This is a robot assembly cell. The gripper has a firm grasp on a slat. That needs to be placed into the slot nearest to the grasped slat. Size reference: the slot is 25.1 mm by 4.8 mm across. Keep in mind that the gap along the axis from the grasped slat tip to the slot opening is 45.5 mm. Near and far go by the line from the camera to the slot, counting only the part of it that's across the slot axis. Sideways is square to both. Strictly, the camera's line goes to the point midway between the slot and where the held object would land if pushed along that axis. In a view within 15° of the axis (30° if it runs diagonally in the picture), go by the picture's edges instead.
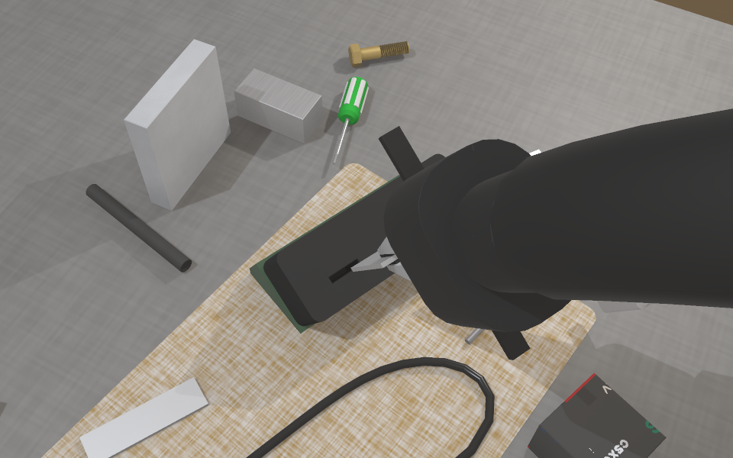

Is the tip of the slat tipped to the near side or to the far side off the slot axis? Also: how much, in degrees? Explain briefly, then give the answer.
If it were straight, the slat would be seen about 21° from end-on
It's seen about 12° from end-on
Its rear end leans 21 - 12 = 9° to the near side, so its tip points to the far side
Final answer: Far side, 9°
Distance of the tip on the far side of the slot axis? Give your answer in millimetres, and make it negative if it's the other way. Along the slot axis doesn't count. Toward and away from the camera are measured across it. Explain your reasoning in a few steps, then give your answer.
Tip at (366, 260), slot at (345, 271)
Gap along the axis ≈ 45.5 mm
Pushed straight in, it lands at (345, 269)
Its miss has a component of 1.1 px to the far side
Scale that way ≈ 1.35 px/mm
Offset = 1.1 / 1.35 = 0.8 mm
Final answer: 0.8
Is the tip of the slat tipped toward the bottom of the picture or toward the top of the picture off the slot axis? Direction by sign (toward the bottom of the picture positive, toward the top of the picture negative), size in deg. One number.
-3
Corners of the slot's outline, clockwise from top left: (329, 277), (357, 258), (361, 264), (332, 283)
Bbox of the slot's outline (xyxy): [329, 258, 361, 283]
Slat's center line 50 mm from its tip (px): (384, 257)
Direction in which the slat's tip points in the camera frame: [-0.21, 0.08, 0.97]
